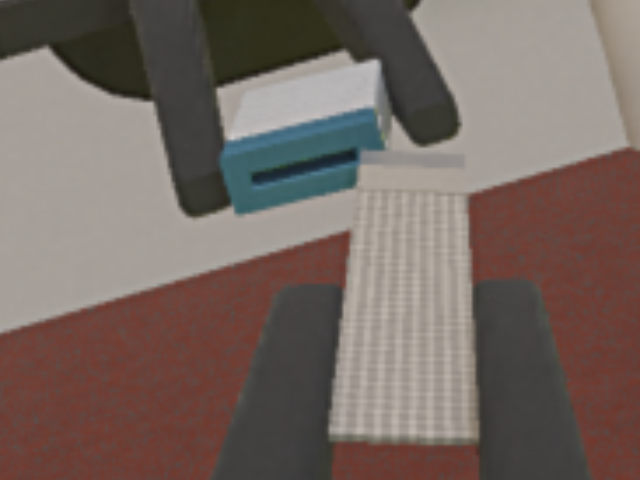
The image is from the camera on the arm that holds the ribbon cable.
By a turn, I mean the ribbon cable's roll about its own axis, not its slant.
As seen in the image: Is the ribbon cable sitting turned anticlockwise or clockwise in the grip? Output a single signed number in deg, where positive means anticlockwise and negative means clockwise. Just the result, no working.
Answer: -4
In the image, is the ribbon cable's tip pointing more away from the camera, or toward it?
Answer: away
